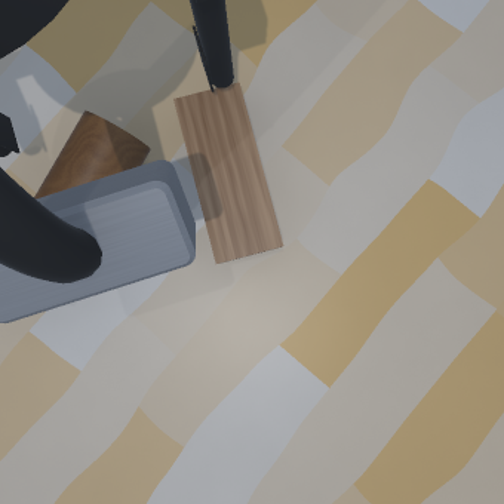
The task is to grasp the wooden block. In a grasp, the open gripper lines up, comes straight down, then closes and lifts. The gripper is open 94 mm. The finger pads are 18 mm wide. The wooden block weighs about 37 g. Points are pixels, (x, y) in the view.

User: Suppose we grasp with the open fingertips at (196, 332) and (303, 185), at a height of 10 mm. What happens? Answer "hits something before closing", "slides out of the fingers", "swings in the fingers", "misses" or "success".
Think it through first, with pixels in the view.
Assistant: Way in: clear.
The fingers overlap it by 11 mm from their tips.
They meet a corner or a slope.
That's too steep for friction to hold.
Answer: slides out of the fingers
